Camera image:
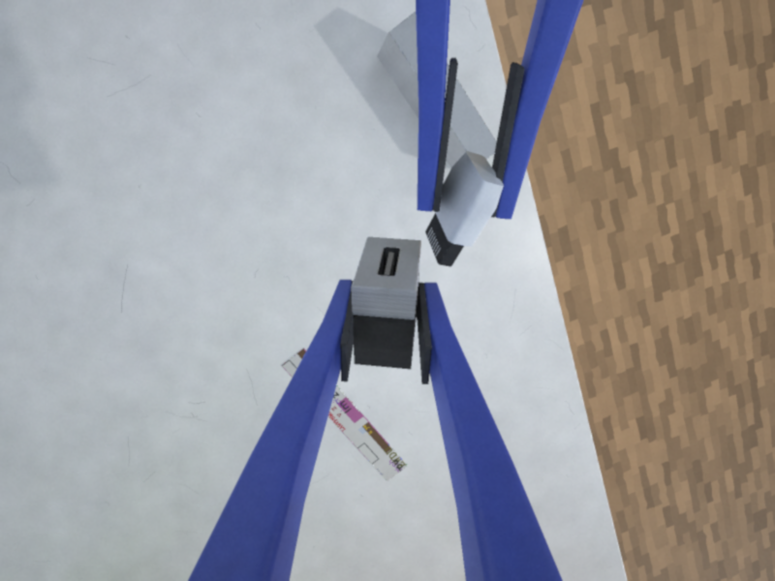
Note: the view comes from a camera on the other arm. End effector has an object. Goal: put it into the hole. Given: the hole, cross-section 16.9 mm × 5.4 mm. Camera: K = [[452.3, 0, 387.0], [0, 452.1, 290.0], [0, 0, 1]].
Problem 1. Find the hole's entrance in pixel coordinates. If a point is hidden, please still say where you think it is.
[389, 260]
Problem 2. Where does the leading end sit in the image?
[437, 248]
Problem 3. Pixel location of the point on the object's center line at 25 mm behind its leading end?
[476, 181]
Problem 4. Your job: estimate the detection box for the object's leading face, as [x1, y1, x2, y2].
[424, 231, 452, 267]
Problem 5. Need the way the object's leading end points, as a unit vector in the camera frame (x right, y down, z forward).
[-0.36, 0.70, 0.61]
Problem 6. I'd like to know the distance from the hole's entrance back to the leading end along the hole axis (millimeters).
2.4 mm
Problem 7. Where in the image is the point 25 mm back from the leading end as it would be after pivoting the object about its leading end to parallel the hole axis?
[444, 171]
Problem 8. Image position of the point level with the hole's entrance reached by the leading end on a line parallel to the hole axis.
[437, 255]
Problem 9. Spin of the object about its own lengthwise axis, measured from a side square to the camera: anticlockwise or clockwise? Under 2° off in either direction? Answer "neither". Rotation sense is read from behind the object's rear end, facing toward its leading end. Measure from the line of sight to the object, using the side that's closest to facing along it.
Anticlockwise
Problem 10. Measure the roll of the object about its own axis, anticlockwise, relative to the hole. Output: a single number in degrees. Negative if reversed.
+19
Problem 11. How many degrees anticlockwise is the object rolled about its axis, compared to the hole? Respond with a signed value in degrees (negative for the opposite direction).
+19
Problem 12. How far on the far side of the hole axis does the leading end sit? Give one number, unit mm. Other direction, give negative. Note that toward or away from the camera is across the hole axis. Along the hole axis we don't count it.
+4.9
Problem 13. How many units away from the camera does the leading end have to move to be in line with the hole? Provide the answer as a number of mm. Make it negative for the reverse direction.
-4.9
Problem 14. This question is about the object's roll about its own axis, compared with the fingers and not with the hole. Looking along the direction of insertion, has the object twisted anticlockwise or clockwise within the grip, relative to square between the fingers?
anticlockwise
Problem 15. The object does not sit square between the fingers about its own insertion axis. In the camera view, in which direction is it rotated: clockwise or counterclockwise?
Counterclockwise
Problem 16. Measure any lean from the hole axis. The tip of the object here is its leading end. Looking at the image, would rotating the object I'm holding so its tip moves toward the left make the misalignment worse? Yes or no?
Yes
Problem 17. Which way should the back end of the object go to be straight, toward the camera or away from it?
Away from the camera, by 4°.
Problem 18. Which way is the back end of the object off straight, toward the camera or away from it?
Toward the camera, by 4°.
